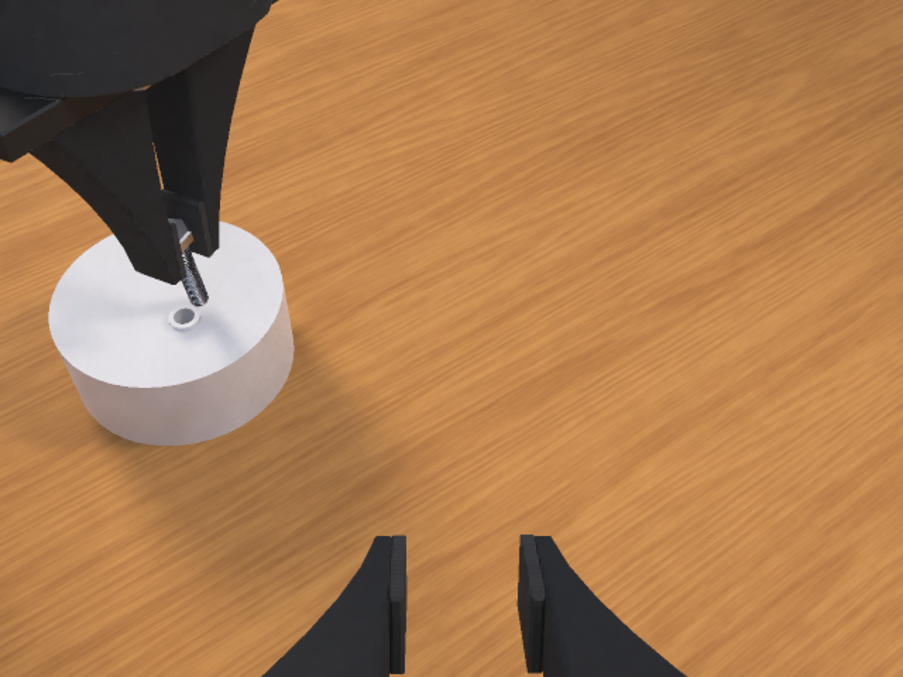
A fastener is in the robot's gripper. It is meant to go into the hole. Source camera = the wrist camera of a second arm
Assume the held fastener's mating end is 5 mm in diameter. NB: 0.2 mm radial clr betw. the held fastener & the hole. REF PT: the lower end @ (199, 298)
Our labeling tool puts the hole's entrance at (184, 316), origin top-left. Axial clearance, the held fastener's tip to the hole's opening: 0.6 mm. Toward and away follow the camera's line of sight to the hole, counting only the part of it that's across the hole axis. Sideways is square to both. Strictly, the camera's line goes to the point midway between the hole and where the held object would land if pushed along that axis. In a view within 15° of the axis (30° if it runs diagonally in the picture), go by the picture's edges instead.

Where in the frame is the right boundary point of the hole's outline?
(194, 313)
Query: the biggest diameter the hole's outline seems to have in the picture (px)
22
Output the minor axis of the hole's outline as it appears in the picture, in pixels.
15
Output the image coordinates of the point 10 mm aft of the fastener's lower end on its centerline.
(190, 277)
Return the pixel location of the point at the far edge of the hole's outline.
(182, 308)
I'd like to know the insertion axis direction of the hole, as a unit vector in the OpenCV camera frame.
[-0.01, 0.64, 0.77]
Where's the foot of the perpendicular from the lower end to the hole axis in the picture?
(183, 314)
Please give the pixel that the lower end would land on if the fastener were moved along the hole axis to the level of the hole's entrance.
(199, 300)
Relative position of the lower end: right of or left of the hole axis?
Right
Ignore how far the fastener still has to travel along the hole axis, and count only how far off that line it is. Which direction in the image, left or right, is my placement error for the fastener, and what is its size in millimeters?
Right, 4.9 mm
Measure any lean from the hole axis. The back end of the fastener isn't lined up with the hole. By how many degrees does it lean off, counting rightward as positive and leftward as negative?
-3.8°
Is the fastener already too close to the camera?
No
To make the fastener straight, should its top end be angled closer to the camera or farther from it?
It should be angled farther from the camera.
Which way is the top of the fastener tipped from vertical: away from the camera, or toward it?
toward
